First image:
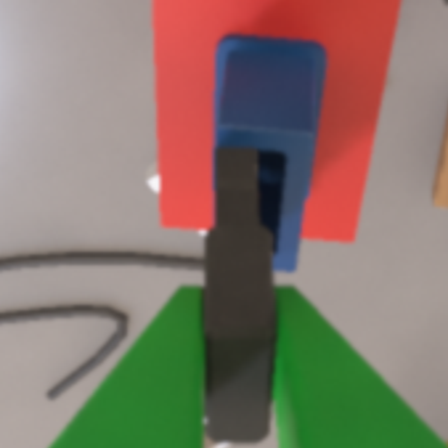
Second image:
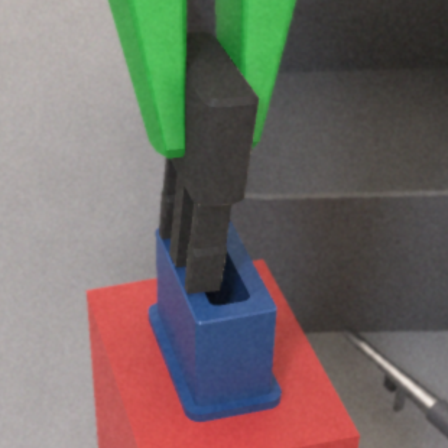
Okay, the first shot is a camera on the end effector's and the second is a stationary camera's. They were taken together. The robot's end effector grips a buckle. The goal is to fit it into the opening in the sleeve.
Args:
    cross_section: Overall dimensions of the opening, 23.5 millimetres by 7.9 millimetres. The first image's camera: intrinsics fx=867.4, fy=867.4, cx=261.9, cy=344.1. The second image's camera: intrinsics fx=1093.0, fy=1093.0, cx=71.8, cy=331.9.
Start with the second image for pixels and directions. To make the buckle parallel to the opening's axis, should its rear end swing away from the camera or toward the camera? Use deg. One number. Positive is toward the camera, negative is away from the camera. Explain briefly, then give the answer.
Tip at [188, 260]
30 mm back along its center line: [204, 122]
If it were straight, that would be at [188, 124]
The difference has a component of 2.0 px away from the camera
At about 2.95 px/mm, that's 2.0 / 2.95 = 0.7 mm
Its rear end leans asin(0.7 / 30) = 1° that way, so its tip points toward the camera
So: 1
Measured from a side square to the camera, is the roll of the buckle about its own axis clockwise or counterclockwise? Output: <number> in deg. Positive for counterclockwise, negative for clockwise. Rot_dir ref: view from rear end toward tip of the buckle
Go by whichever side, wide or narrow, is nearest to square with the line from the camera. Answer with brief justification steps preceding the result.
Across its tip, its midline runs from [172, 262] to [204, 258]
Square to the camera, that would run from [171, 258] to [205, 262]
So it's rolled about 21° counterclockwise
So: 21
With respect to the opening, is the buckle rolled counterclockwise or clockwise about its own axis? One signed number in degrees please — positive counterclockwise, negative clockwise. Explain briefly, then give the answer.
Across its tip, its midline runs from [172, 262] to [204, 258]
Matched to the opening, that would run from [172, 262] to [204, 259]
So it's rolled about 1° counterclockwise
So: 1
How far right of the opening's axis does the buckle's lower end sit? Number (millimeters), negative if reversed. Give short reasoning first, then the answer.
Tip at [188, 260], opening at [213, 265]
Gap along the axis ≈ 0.5 mm
Pushed straight in, it lands at [188, 262]
Its miss has a component of 25.0 px left
Scale that way ≈ 5.22 px/mm
Offset = 25.0 / 5.22 = 4.8 mm
So: -4.8
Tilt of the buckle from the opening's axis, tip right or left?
Left
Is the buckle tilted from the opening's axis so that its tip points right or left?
Left
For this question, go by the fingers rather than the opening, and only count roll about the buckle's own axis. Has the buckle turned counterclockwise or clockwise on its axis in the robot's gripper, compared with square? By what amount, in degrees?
0 deg
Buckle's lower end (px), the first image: [234, 195]
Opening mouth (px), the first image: [259, 206]
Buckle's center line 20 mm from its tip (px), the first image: [236, 282]
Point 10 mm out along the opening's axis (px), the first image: [255, 246]
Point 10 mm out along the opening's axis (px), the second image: [214, 223]
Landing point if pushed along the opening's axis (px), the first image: [234, 193]
